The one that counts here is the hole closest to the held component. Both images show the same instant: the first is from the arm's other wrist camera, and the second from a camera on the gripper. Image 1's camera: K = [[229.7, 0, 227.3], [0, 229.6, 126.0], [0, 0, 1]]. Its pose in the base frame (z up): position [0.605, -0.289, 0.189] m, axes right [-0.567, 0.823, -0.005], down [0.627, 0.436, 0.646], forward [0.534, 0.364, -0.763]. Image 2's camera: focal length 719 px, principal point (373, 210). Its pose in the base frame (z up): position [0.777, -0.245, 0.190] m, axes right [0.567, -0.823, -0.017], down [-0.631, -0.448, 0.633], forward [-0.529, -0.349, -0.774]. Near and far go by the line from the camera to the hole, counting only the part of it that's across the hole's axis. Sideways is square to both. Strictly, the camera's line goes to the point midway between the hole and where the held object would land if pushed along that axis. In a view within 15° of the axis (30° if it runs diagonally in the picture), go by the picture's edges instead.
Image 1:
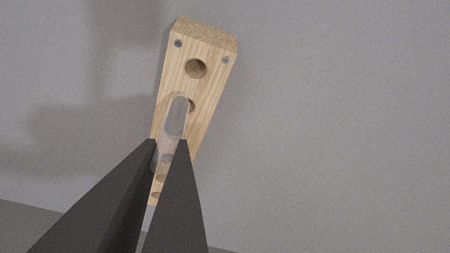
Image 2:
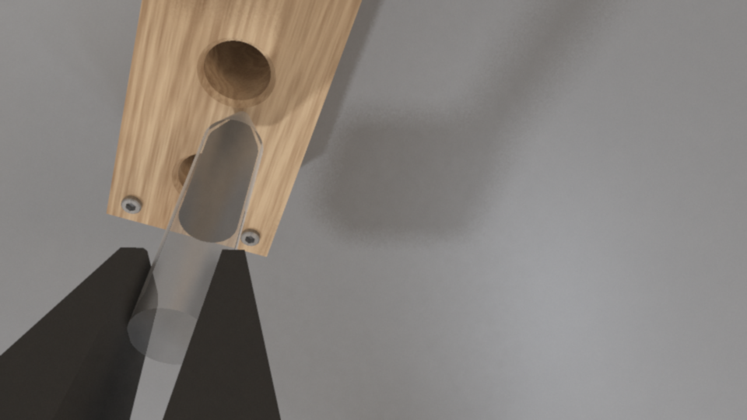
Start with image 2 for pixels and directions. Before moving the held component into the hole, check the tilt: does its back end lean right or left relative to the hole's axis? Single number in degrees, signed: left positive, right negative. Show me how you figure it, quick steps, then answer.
Tip at (242, 117)
50 mm back along its center line: (189, 276)
If it were straight, that would be at (194, 280)
The difference has a component of 5.6 px left
At about 6.28 px/mm, that's 5.6 / 6.28 = 0.9 mm
Its back end leans asin(0.9 / 50) = 1° that way, so its tip points right
Final answer: 1

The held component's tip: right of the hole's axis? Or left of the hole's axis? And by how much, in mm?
Right, 3.9 mm

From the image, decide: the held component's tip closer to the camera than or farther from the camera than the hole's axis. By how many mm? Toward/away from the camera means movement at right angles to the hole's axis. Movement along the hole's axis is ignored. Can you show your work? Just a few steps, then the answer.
Image 2: tip at (242, 117), hole at (236, 74)
Image 1: tip at (182, 94), hole at (184, 106)
Let g be the gap along the axis, d the offset away from image 2's camera, and s the offset to the right in image 2
s ≈ 3.9 mm
In image 2 it looks 8.3 mm out along the axis: 0.51 g + 0.86 d - 0.02 s = 8.3
In image 1 it looks -7.8 mm out along the axis: 0.6 g - 0.8 d - 0.04 s = -7.8
Solving: g = 0.1 mm, d = 9.7 mm
Final answer: Farther, 9.7 mm

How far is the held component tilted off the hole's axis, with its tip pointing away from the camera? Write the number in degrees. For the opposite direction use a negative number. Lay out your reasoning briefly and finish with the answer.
Tip at (242, 117)
50 mm back along its center line: (189, 276)
If it were straight, that would be at (194, 280)
The difference has a component of 2.4 px closer to the camera
At about 4.26 px/mm, that's 2.4 / 4.26 = 0.6 mm
Its back end leans asin(0.6 / 50) = 1° that way, so its tip points farther from the camera
Final answer: 1
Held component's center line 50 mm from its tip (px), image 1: (168, 148)
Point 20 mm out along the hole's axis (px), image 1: (179, 124)
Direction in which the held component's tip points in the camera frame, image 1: [-0.01, -0.66, 0.75]
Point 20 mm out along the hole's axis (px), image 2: (218, 126)
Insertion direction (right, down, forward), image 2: [0.02, -0.63, 0.77]
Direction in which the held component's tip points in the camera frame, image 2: [0.03, -0.62, 0.78]
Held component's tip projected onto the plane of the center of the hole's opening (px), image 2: (242, 116)
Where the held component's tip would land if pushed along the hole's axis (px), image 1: (182, 94)
